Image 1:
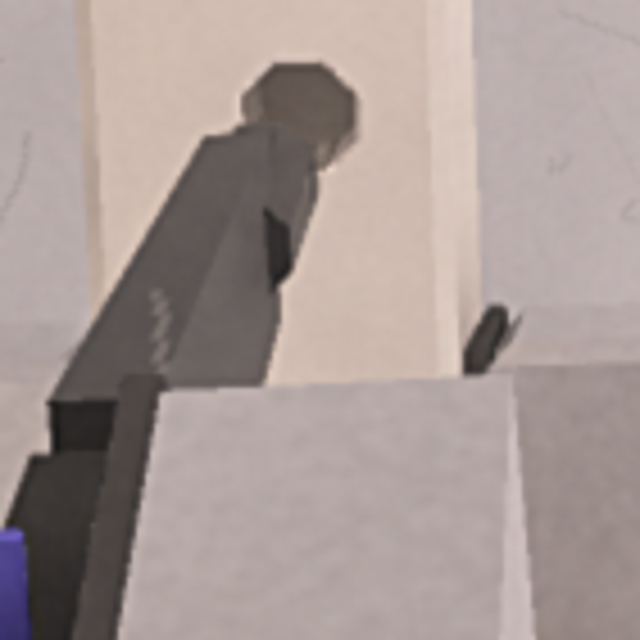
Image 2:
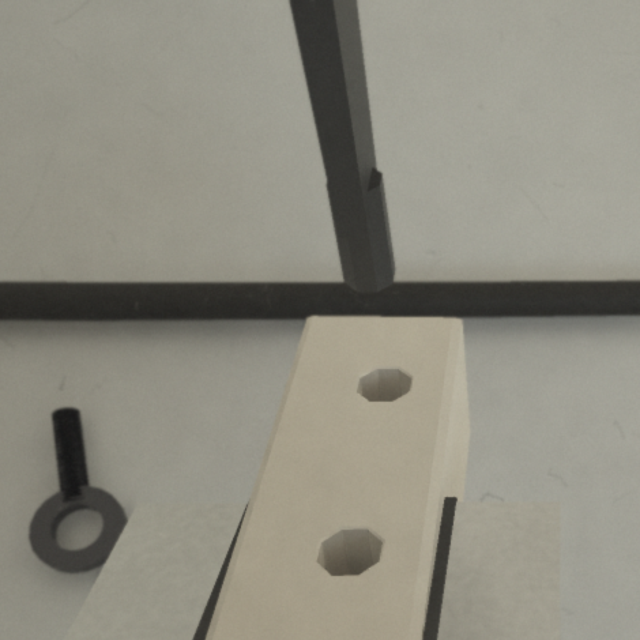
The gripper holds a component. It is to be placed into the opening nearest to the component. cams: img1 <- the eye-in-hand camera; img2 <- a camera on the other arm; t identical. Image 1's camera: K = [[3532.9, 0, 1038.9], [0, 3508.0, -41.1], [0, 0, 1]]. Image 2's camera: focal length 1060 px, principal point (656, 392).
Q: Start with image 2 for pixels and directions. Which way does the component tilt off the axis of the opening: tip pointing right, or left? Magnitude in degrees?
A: Right, 1 degree

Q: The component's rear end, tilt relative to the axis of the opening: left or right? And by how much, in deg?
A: Left, 1 degree

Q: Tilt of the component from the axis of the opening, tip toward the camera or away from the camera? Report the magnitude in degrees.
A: Away, 5 degrees
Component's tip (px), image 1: (265, 171)
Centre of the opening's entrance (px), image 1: (298, 118)
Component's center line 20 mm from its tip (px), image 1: (195, 350)
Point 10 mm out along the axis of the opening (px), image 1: (270, 167)
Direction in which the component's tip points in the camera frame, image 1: [-0.10, -0.24, 0.97]
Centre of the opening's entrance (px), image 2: (384, 383)
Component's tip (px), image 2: (370, 277)
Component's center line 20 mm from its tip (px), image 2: (335, 58)
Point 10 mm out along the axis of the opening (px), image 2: (371, 293)
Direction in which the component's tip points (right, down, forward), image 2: [-0.07, 0.70, 0.71]
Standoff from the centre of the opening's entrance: 11.6 mm
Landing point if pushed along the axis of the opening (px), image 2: (384, 382)
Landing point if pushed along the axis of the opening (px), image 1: (298, 114)

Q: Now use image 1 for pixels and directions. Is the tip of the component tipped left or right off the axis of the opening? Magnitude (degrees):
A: 0 degrees
